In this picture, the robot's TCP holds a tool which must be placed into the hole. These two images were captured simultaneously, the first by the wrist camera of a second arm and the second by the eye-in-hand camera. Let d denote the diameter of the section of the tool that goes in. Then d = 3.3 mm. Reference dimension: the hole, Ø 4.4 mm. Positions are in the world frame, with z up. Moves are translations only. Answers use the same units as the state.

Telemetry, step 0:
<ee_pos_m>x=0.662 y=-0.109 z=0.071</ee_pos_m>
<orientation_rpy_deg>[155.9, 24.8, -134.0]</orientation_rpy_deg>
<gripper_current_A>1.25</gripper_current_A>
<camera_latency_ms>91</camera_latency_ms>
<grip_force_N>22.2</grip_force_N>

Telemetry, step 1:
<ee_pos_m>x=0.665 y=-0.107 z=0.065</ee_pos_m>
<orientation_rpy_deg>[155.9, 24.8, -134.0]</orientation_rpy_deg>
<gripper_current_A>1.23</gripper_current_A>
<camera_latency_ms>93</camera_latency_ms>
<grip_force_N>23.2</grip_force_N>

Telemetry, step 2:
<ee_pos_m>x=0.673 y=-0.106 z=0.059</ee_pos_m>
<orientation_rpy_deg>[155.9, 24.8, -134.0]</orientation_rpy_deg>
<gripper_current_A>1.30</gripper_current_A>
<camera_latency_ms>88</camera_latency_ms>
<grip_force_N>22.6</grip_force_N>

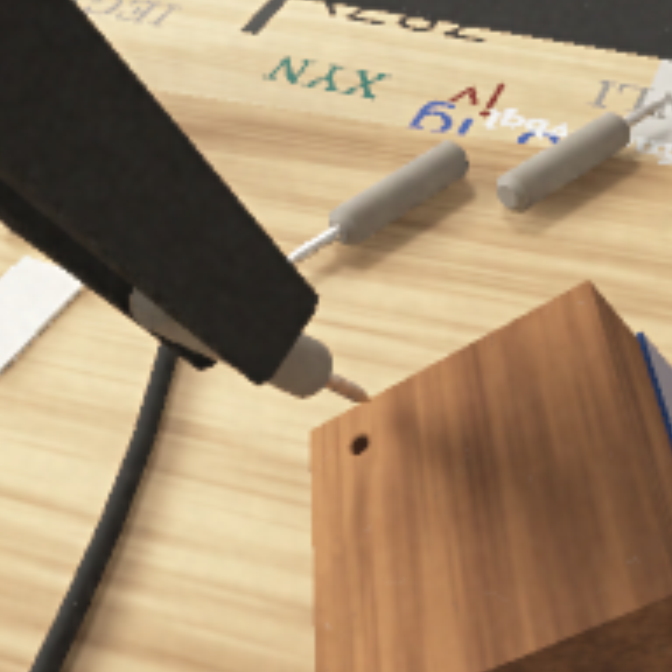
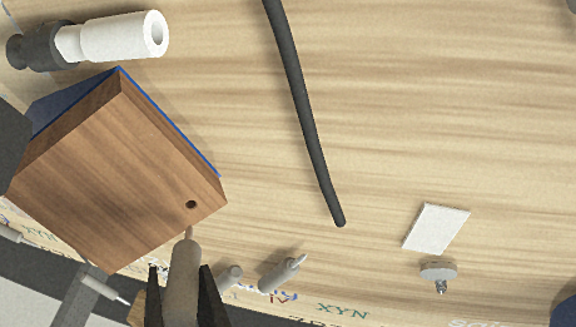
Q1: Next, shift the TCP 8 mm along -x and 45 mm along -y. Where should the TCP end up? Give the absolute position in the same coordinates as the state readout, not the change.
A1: x=0.665 y=-0.151 z=0.059
